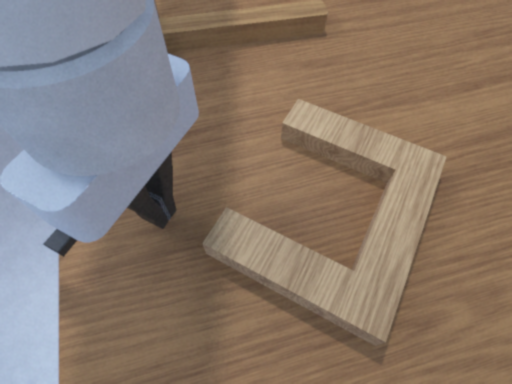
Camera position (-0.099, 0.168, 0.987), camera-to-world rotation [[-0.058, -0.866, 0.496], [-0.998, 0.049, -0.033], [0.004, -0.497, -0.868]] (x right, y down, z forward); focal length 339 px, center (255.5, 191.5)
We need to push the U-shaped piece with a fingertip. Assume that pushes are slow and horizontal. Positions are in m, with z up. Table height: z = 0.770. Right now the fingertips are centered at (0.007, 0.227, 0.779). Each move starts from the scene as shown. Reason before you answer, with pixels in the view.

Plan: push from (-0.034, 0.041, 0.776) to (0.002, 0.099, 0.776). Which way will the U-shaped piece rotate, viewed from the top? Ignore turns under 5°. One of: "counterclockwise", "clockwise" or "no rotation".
Center of mass: (346, 210)
Path: (444, 257) to (345, 212)
The line of the push goes through the center of mass.
That leaves almost no lever to turn it.
Answer: no rotation

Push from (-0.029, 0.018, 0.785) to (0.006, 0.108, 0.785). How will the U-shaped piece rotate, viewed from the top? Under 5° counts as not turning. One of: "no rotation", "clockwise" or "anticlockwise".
Center of mass: (346, 210)
Path: (484, 243) to (333, 202)
The line of the push goes through the center of mass.
That leaves almost no lever to turn it.
Answer: no rotation

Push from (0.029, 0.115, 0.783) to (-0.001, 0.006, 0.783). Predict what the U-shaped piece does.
Center of mass: (346, 210)
Path: (318, 174) to (484, 204)
Looking along the push, its line passes 0.022 m left of the center of mass.
Pushing on the left turns it clockwise.
Answer: It slides, and turns clockwise by about 15° (seen from above).

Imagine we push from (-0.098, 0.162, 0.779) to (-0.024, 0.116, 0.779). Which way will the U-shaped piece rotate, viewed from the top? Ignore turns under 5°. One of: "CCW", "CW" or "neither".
Center of mass: (346, 210)
Path: (264, 383) to (327, 247)
Looking along the push, its line passes 0.001 m left of the center of mass.
That leaves almost no lever to turn it.
Answer: neither

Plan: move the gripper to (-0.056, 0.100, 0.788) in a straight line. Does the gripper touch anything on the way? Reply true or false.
Path of the gripper's tip: (158, 213) to (366, 292)
Height above the table: 0.009 m to 0.018 m
After 0.033 m, a finger hits the U-shaped piece at (204, 242).
Answer: true

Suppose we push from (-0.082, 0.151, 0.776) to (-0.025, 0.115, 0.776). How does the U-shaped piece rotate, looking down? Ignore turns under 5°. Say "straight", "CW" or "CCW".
Center of mass: (346, 210)
Path: (281, 350) to (327, 250)
The line of the push goes through the center of mass.
That leaves almost no lever to turn it.
Answer: straight
